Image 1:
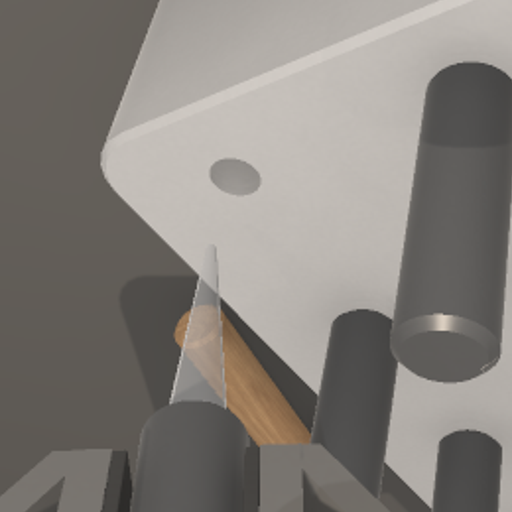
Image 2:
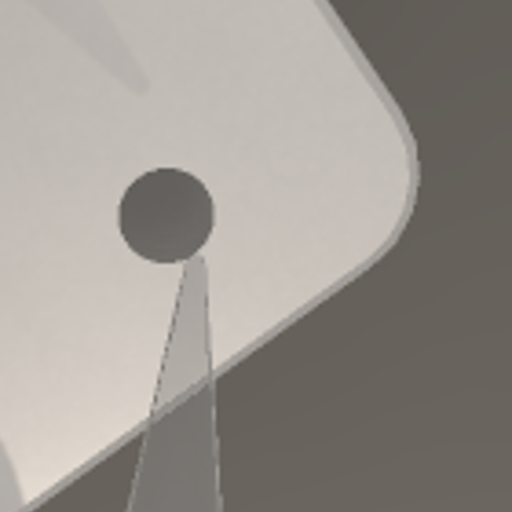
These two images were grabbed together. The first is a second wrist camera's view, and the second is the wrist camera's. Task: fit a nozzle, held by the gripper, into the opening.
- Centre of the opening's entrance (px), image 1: (235, 177)
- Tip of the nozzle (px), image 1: (211, 248)
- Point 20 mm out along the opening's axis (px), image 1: (200, 302)
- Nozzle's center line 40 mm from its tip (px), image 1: (191, 480)
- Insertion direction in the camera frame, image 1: [0.18, -0.78, 0.60]
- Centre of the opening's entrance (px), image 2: (166, 216)
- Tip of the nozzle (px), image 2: (195, 261)
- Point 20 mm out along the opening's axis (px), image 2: (206, 278)
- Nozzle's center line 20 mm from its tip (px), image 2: (179, 449)
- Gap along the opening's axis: 12 mm
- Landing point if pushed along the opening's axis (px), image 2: (172, 224)
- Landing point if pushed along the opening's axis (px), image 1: (232, 173)
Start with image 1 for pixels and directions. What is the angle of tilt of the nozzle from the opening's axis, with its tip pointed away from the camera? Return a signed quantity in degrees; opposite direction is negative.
+21
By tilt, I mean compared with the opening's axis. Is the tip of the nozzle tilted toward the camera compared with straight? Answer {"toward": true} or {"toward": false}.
{"toward": false}
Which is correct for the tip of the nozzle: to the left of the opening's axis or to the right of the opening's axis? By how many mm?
0 mm
